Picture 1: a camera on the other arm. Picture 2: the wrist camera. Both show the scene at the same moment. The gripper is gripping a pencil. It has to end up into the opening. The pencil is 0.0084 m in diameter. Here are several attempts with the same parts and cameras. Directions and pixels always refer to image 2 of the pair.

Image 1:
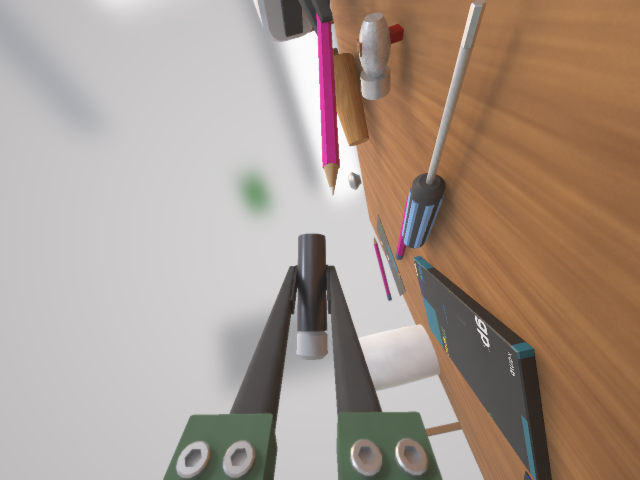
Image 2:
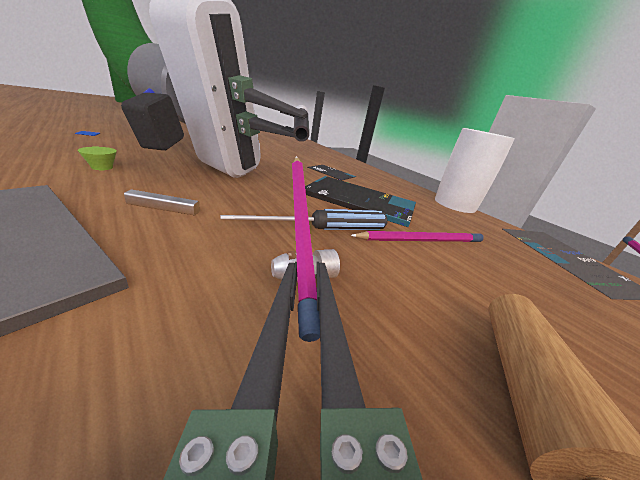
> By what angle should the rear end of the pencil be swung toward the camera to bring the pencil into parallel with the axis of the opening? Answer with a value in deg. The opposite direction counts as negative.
-1

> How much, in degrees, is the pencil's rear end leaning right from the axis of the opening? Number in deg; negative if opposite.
3

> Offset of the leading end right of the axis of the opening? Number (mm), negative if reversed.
-3.6

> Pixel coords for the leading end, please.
(296, 156)

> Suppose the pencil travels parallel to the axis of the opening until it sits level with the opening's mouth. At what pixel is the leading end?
(296, 145)

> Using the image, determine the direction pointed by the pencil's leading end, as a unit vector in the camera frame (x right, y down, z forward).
[-0.10, -0.68, 0.72]

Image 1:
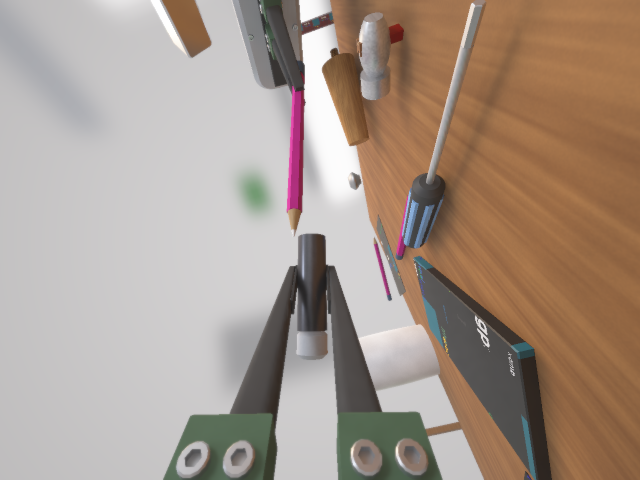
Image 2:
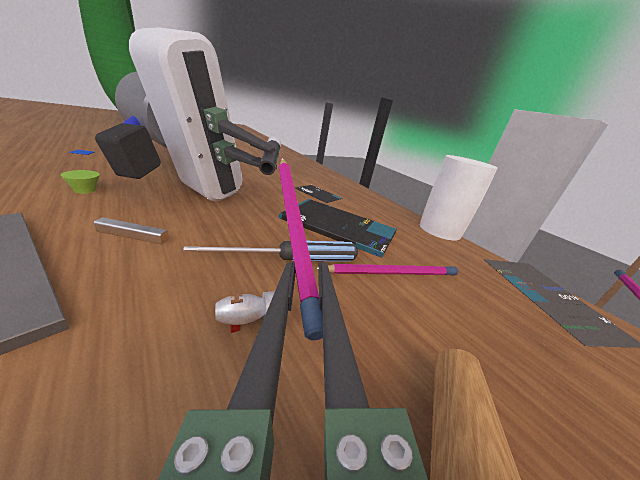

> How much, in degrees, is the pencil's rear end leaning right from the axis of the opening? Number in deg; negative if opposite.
10

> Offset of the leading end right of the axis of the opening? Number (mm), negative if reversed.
9.3

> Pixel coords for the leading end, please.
(282, 158)

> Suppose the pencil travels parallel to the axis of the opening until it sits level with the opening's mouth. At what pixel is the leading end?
(282, 156)

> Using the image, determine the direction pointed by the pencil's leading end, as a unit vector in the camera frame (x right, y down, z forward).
[-0.19, -0.67, 0.72]

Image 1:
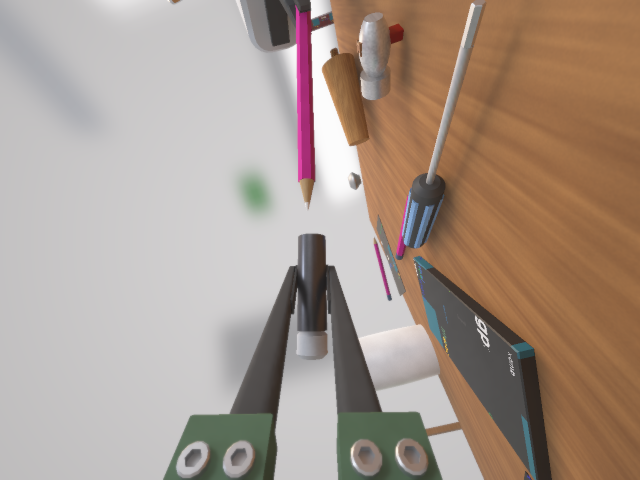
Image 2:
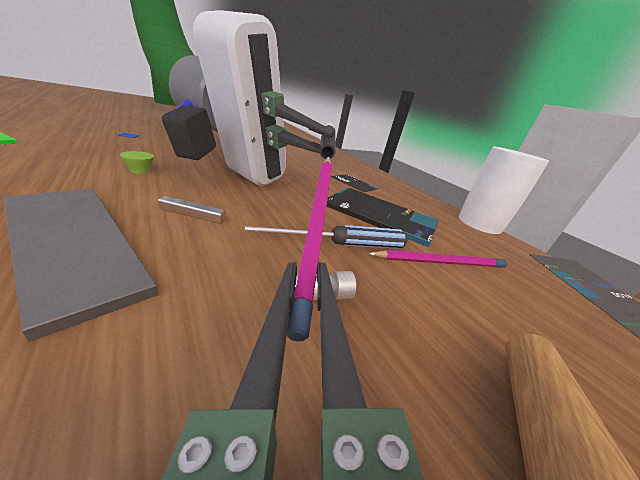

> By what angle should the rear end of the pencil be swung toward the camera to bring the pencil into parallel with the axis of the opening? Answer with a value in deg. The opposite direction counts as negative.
-1

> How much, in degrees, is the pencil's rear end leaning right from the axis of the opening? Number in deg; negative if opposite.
-3

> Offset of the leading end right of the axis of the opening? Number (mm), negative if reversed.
0.9

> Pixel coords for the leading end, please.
(328, 157)

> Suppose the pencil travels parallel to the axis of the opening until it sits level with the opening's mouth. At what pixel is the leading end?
(328, 149)

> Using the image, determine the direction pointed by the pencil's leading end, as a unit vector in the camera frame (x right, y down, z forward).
[0.10, -0.68, 0.73]
